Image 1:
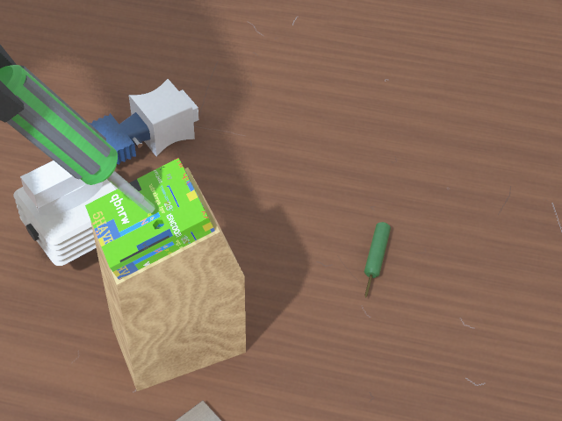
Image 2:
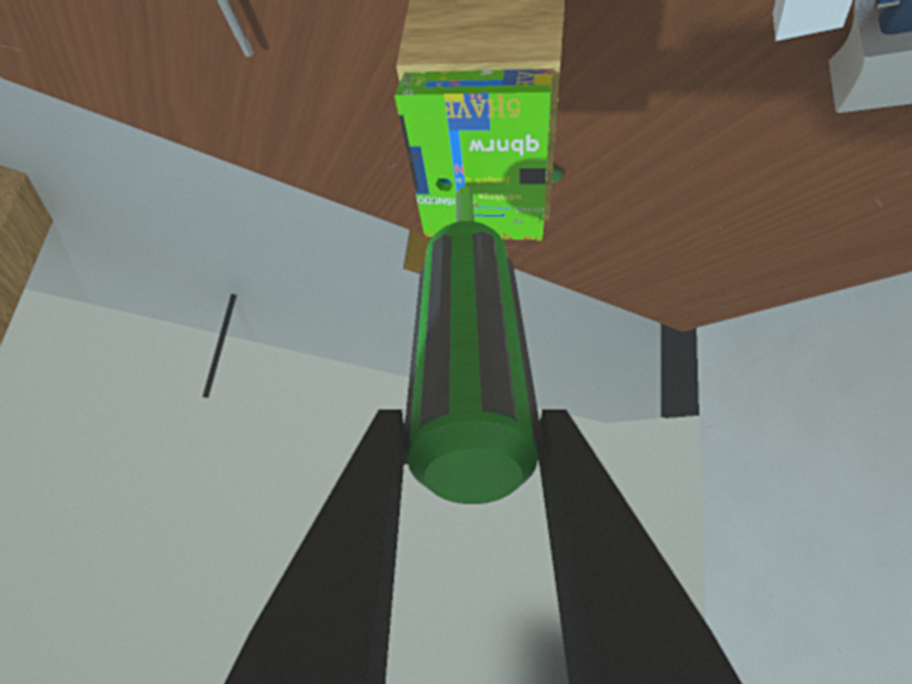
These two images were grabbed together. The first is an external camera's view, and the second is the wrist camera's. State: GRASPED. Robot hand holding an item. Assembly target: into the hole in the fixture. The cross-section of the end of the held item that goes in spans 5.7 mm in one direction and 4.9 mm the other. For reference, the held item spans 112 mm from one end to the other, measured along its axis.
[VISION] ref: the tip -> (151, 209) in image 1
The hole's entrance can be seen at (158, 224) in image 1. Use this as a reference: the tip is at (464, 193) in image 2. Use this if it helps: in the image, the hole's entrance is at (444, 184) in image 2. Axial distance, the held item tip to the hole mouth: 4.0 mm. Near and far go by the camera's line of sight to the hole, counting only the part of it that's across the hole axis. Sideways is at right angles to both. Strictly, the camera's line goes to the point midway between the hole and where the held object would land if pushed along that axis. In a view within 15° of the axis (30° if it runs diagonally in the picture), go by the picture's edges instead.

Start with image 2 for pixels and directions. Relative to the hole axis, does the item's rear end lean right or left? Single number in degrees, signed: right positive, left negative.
5
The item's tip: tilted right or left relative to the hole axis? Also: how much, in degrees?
Left, 5°
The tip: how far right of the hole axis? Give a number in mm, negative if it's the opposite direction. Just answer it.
7
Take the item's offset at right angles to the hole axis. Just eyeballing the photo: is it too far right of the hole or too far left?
It's too far right.
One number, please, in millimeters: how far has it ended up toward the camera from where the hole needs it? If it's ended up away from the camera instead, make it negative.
+2 mm
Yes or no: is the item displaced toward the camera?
Yes
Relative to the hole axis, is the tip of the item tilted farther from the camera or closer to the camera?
Farther
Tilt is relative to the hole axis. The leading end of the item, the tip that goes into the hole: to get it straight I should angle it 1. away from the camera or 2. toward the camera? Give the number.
2
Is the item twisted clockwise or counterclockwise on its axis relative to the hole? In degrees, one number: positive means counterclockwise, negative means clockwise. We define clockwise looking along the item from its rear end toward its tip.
-5
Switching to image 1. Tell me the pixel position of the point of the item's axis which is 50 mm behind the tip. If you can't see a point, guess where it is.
(89, 156)
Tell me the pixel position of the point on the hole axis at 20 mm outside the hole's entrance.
(145, 203)
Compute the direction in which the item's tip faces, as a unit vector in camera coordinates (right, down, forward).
[0.52, 0.51, 0.68]
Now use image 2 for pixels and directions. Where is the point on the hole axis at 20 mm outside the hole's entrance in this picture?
(433, 224)
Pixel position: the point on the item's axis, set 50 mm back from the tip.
(466, 274)
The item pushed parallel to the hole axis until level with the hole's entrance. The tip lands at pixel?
(466, 185)
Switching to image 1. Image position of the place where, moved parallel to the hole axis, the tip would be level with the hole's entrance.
(154, 213)
